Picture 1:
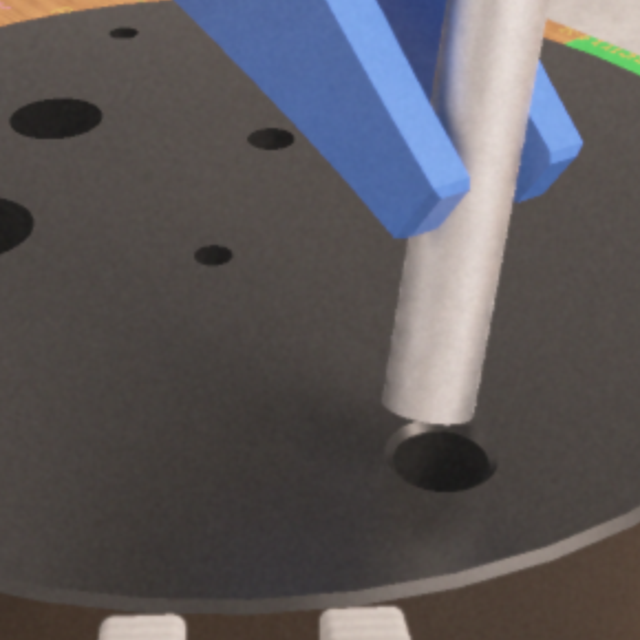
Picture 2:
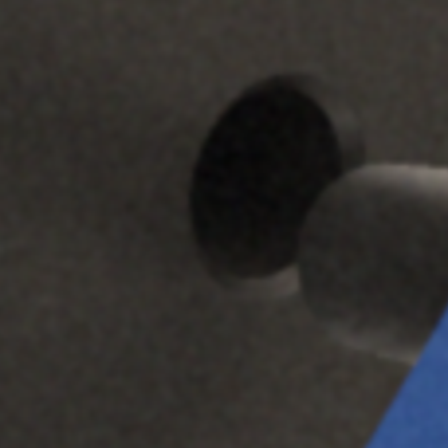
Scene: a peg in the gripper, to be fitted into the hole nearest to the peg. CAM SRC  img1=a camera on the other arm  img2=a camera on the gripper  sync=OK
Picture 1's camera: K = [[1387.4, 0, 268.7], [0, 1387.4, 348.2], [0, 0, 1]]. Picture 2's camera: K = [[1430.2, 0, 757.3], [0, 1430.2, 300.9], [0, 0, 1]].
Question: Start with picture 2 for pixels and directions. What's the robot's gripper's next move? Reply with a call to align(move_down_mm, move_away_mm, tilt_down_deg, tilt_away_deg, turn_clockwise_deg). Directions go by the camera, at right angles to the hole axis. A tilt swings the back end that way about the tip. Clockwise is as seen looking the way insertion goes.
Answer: align(-2.7, -1.6, 4, 19, 0)
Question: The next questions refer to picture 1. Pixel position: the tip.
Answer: (427, 407)
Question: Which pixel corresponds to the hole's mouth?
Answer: (441, 454)
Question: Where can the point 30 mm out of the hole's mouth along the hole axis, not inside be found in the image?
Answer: (454, 297)
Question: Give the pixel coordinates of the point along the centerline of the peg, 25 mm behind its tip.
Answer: (454, 250)
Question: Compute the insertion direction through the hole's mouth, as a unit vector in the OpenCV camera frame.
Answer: [0.01, 0.82, 0.58]
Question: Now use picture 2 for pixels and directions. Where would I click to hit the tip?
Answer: (385, 258)
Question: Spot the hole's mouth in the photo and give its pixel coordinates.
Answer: (282, 188)
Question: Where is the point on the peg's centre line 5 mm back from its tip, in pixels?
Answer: (420, 264)
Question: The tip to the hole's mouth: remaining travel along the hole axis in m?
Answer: 0.0104 m
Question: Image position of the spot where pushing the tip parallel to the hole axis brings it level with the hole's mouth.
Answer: (285, 225)
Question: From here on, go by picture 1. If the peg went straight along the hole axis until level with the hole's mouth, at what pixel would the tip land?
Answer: (423, 459)
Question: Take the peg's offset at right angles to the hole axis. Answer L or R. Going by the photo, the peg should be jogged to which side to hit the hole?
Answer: R
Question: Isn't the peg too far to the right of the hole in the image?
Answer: No
